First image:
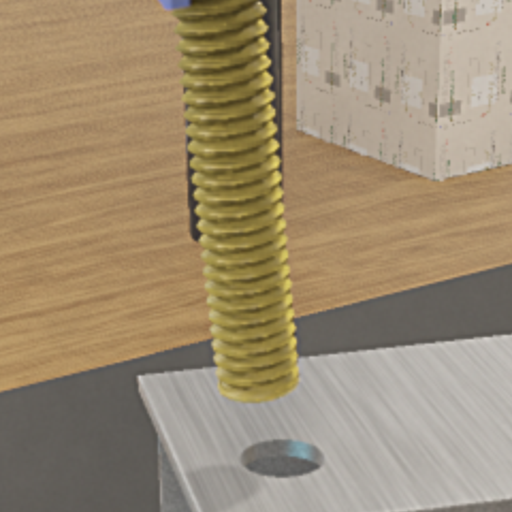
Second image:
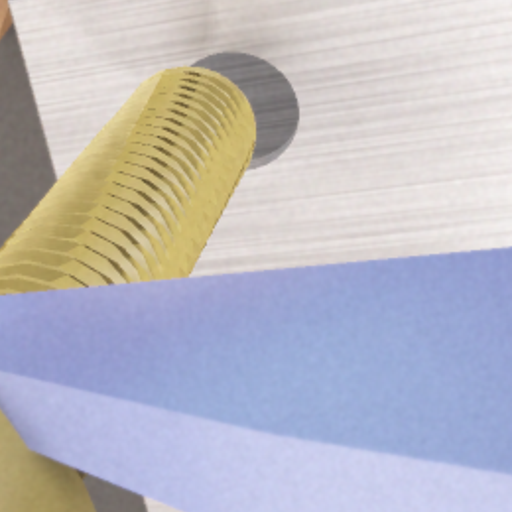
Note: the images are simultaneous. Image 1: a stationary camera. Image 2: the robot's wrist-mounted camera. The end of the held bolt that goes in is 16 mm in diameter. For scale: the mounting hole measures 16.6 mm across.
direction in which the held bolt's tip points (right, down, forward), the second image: [0.38, -0.34, 0.86]
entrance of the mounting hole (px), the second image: (233, 112)
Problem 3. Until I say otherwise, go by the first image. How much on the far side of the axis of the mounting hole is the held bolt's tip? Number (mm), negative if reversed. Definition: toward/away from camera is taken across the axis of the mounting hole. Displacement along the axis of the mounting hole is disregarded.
-2.7
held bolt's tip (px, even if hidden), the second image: (191, 128)
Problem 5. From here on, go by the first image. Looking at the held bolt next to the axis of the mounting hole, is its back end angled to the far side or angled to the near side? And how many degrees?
near side, 2°
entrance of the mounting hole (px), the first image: (282, 458)
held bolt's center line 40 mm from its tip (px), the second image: (105, 253)
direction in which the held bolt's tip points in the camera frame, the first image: [0.13, 0.88, 0.46]
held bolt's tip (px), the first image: (258, 386)
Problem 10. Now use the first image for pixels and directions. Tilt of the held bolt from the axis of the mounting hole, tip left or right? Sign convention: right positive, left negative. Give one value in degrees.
5
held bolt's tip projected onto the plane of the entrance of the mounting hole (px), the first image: (259, 464)
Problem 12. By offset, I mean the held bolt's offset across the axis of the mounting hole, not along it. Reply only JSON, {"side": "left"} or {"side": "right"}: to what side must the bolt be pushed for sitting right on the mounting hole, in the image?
{"side": "right"}
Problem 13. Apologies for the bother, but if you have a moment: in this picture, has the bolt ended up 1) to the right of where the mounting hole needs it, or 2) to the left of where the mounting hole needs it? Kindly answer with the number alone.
2
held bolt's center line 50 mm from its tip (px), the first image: (231, 127)
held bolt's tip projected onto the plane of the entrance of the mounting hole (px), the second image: (213, 79)
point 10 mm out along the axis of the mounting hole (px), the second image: (221, 142)
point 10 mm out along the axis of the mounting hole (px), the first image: (282, 411)
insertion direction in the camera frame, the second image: [0.35, -0.42, 0.84]
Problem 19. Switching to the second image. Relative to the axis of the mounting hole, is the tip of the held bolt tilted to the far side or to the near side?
far side
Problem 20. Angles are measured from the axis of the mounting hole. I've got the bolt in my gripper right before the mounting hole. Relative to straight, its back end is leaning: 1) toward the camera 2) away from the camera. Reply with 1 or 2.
1
